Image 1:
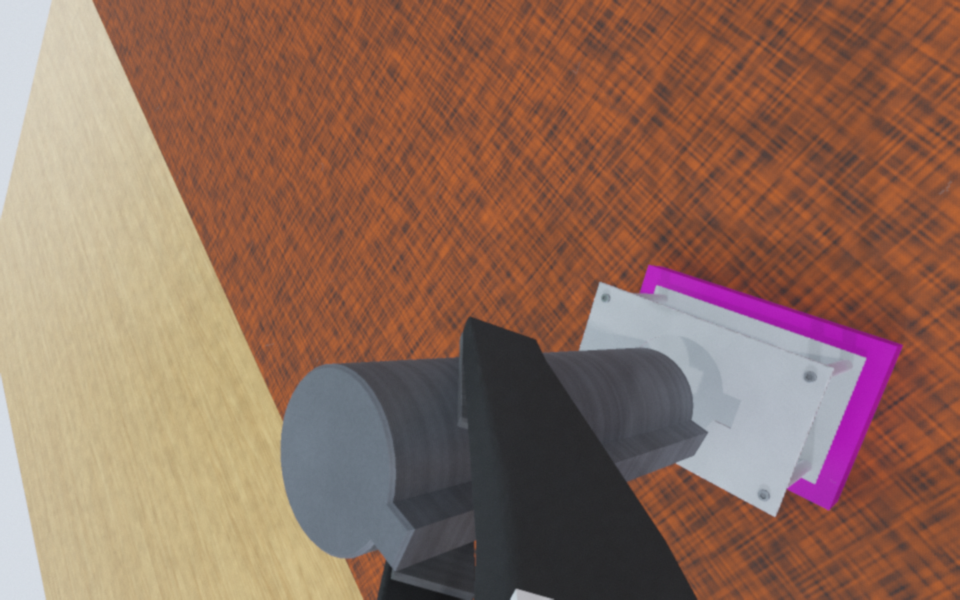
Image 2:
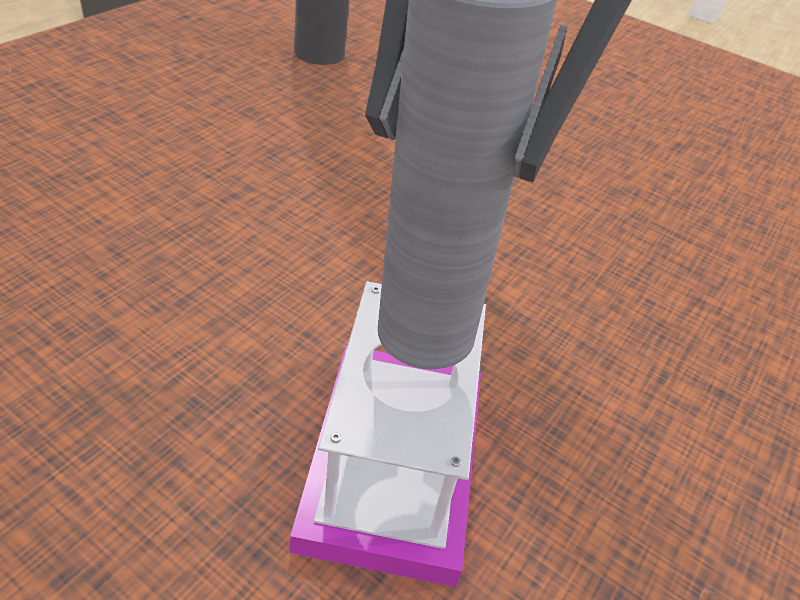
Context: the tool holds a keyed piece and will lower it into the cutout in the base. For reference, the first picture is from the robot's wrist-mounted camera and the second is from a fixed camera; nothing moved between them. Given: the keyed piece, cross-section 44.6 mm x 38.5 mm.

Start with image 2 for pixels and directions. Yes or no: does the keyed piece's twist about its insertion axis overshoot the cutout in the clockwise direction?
Yes
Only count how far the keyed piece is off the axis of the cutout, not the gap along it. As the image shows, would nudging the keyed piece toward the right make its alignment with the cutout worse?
Yes
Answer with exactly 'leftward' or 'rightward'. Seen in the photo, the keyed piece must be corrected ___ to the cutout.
leftward
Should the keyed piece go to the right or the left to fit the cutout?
It should go to the left.
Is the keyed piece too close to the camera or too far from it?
Too far
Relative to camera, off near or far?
Far
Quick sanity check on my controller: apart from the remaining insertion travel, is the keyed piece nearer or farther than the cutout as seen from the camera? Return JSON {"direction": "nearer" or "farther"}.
{"direction": "farther"}
